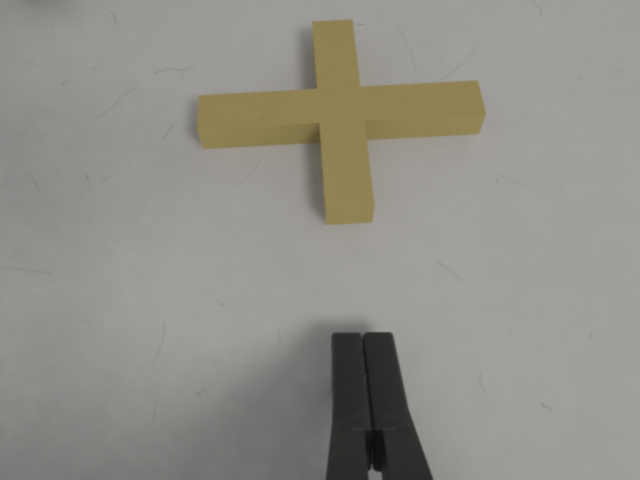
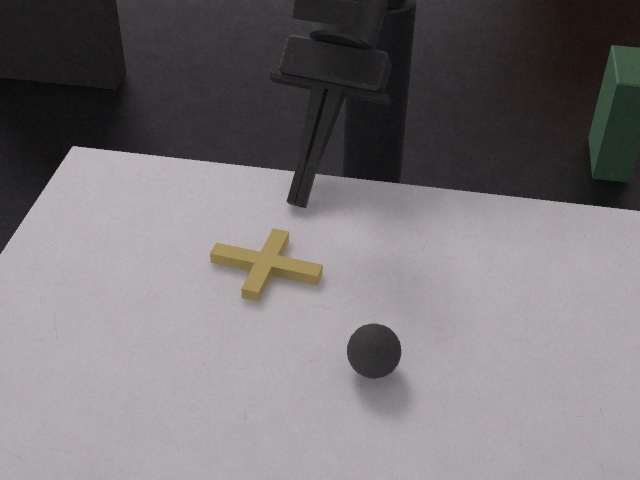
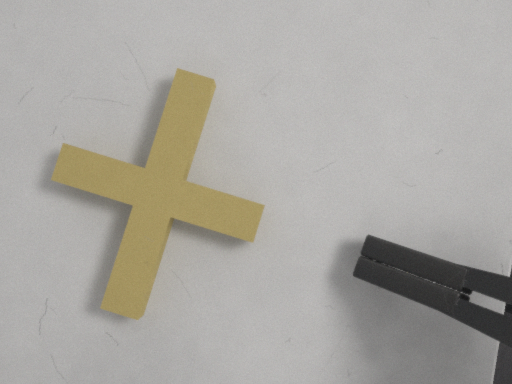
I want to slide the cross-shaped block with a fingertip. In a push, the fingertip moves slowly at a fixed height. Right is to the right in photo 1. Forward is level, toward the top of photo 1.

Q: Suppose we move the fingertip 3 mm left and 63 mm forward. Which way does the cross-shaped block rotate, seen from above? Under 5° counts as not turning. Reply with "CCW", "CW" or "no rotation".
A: no rotation

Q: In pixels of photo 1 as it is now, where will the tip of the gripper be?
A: (346, 173)

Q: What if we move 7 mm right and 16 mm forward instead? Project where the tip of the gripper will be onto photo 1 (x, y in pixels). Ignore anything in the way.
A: (382, 300)
